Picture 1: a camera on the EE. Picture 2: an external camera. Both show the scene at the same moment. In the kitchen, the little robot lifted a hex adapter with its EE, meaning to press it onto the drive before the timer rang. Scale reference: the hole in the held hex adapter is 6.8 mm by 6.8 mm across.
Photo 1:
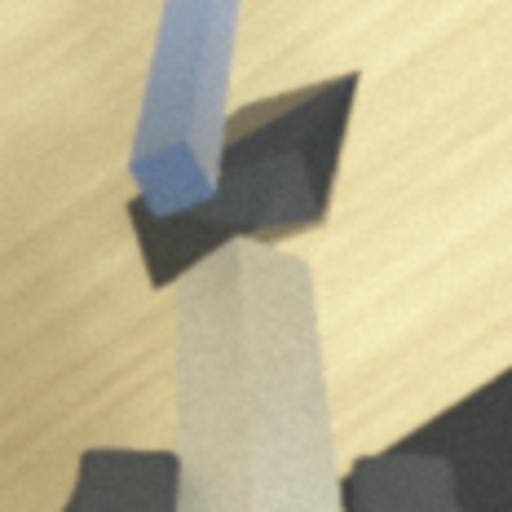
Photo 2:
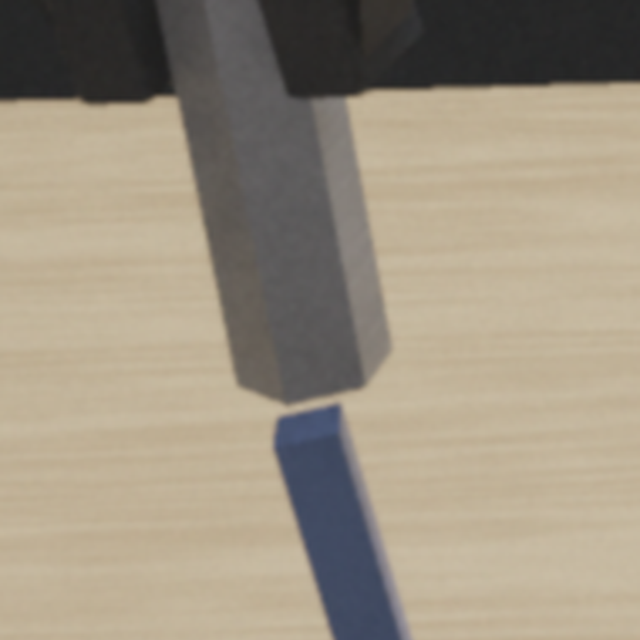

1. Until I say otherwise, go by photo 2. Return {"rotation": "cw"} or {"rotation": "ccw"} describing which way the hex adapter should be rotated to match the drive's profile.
{"rotation": "ccw"}

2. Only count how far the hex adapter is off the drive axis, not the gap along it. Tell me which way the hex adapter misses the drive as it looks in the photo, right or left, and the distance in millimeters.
Right, 2 millimeters

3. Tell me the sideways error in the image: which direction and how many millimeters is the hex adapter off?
Right, 2 mm

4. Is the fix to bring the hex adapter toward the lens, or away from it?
Away from the lens, 10 mm.

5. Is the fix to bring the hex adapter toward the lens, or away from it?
Away from the lens, 10 mm.

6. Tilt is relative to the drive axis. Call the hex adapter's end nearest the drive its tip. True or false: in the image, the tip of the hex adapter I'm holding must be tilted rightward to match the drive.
True
